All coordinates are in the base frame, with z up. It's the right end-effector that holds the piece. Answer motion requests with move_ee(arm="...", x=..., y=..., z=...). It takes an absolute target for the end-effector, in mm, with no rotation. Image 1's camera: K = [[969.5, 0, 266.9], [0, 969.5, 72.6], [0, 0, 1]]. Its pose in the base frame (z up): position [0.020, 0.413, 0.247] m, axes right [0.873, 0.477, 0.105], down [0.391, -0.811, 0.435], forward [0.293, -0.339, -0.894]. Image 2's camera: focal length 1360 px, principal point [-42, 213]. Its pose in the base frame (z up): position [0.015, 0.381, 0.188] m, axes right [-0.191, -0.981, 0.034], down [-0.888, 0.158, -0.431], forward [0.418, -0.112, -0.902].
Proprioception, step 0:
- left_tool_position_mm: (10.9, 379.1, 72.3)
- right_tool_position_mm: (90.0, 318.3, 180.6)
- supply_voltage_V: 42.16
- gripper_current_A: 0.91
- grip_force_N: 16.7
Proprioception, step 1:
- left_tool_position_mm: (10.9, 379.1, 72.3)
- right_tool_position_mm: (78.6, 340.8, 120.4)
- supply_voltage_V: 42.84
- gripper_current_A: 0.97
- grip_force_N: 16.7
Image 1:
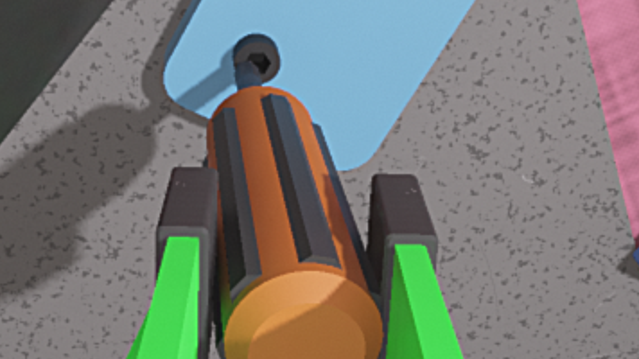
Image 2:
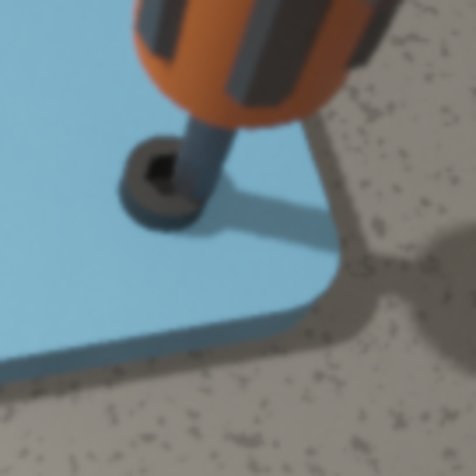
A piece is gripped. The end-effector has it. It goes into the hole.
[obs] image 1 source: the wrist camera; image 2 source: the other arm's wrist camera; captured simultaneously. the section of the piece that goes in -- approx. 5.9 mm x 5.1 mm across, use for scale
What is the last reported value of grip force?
16.7 N
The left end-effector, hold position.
move_ee(arm="left", x=10.9, y=379.1, z=72.3)
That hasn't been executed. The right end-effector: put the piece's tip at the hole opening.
move_ee(arm="right", x=80.3, y=343.4, z=120.1)
